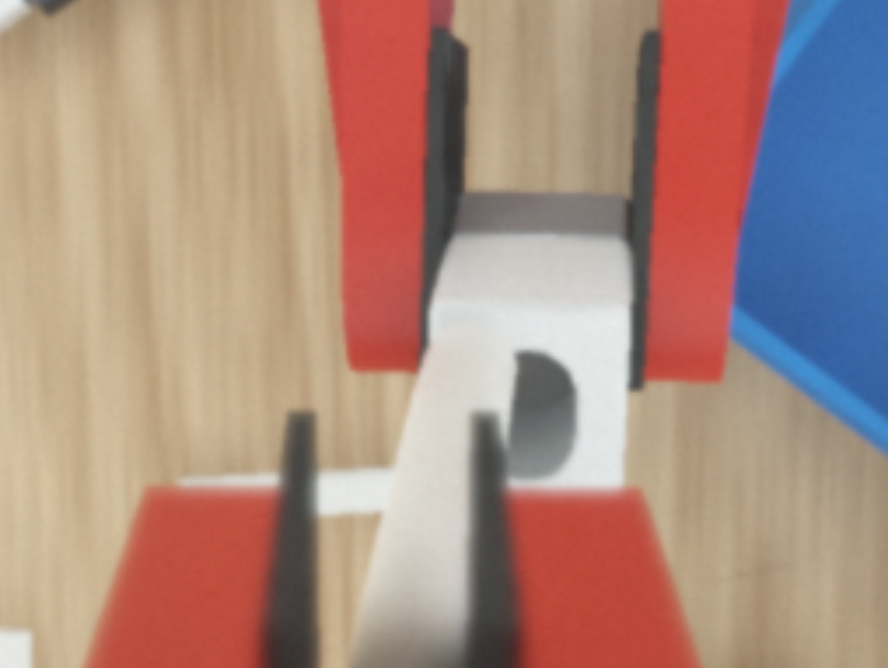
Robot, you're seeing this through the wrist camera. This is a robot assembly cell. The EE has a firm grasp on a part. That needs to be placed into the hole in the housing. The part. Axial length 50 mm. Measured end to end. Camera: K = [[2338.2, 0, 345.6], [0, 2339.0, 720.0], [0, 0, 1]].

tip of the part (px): (464, 384)
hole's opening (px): (526, 417)
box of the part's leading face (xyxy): [414, 323, 515, 444]
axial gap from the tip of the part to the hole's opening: 0 mm
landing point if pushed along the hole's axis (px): (464, 382)

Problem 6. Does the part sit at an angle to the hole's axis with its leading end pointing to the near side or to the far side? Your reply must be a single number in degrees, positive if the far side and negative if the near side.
0.0

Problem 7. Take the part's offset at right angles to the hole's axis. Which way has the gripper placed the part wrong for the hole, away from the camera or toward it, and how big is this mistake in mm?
Toward the camera, 2 mm.

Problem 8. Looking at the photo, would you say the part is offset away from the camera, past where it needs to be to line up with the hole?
No

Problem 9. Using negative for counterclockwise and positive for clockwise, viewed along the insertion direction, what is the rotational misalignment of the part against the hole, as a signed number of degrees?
+15.7°

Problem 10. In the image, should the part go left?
No
